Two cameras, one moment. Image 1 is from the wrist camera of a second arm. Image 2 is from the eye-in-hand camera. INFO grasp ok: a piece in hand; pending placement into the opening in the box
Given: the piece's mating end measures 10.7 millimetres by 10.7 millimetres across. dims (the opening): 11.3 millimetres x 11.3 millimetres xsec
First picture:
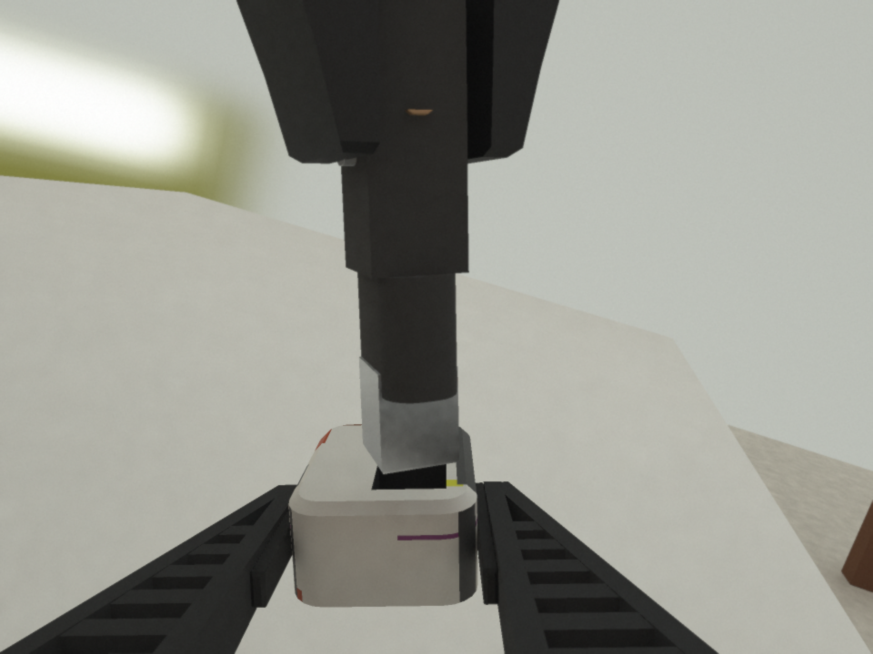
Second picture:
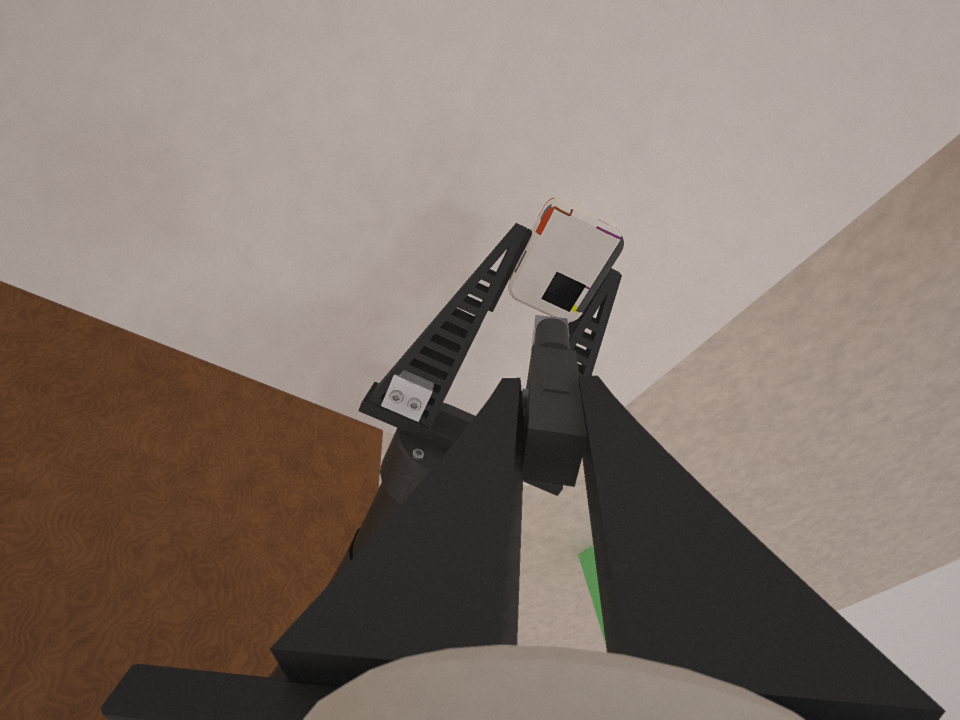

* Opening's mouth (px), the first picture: (410, 473)
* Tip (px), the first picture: (409, 454)
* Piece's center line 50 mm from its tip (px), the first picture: (397, 75)
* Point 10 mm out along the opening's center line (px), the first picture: (408, 413)
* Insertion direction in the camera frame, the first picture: [0.02, 0.98, 0.19]
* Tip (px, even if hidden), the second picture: (549, 329)
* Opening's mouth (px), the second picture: (563, 292)
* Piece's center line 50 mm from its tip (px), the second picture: (551, 424)
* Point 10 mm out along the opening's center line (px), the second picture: (564, 303)
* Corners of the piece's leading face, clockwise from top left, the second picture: (536, 314), (566, 318), (561, 344), (532, 340)
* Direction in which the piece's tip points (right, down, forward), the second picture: [0.14, -0.48, 0.86]
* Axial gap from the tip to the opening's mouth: 7.9 mm
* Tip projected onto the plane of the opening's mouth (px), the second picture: (548, 319)
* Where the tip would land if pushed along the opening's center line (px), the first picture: (411, 507)
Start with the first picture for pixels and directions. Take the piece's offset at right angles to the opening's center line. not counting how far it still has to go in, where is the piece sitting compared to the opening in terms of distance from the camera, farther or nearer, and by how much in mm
nearer, 11.6 mm
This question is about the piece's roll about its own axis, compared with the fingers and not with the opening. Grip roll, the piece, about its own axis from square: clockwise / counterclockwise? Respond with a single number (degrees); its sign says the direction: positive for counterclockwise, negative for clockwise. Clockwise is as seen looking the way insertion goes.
-10.3
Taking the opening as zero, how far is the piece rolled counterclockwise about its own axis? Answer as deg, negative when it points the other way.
20.0
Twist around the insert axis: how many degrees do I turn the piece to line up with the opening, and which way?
20.0°, clockwise
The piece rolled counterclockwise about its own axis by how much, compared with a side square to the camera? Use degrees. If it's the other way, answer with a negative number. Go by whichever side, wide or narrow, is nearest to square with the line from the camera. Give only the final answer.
16.4
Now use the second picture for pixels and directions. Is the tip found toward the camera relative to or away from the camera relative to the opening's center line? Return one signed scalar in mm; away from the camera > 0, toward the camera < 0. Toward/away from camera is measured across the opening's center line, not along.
10.2
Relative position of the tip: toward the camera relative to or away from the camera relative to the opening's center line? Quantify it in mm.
Away, 10.2 mm
